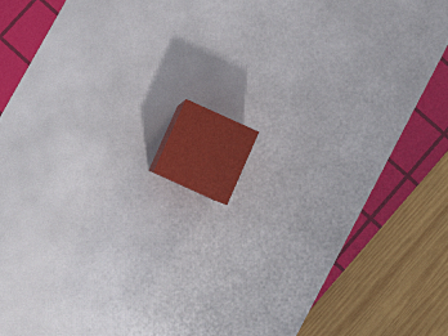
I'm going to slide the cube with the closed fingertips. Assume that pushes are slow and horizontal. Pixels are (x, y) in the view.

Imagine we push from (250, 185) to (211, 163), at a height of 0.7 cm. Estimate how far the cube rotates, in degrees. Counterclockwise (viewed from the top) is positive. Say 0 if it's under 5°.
0

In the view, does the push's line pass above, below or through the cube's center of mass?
Through it

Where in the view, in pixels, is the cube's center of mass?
(200, 152)
